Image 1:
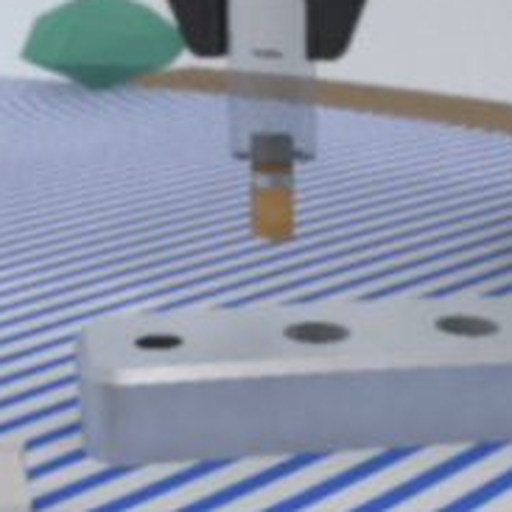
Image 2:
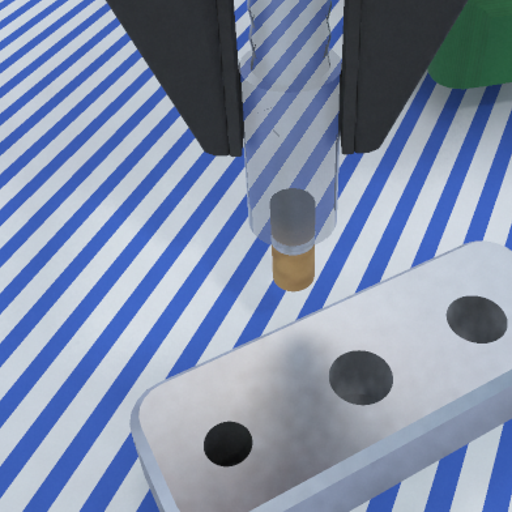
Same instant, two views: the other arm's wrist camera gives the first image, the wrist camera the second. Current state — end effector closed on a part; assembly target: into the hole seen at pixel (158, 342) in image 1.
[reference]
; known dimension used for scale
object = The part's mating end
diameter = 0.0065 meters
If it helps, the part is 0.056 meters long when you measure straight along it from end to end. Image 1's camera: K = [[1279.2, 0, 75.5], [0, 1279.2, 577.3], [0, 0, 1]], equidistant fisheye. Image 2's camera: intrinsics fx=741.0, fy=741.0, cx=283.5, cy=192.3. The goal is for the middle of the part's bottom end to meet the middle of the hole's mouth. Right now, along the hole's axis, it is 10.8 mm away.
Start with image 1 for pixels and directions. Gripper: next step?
Tilt the part's top 2.1° closer to the camera, pivoting on its bottom. Move the part 16.8 mm left and 17.2 mm closer to the camera. Then push it straight in.
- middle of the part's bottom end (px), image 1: [272, 235]
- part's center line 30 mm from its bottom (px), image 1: [271, 36]
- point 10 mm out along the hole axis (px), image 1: [155, 273]
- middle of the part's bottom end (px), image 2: [293, 277]
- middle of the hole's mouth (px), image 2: [228, 443]
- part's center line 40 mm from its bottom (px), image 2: [290, 47]
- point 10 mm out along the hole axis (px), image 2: [222, 405]
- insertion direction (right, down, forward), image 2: [0.02, 0.74, 0.67]
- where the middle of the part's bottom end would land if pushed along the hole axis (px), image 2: [294, 320]
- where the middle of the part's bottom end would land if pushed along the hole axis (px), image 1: [273, 303]
